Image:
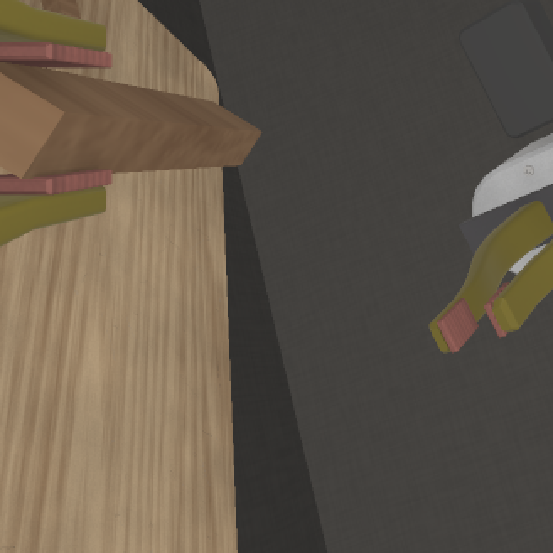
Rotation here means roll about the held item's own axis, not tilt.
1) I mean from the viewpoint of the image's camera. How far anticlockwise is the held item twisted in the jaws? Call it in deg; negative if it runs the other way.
-31

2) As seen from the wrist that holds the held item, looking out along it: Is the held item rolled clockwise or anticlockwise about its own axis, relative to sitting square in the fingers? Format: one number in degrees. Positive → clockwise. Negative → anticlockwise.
31
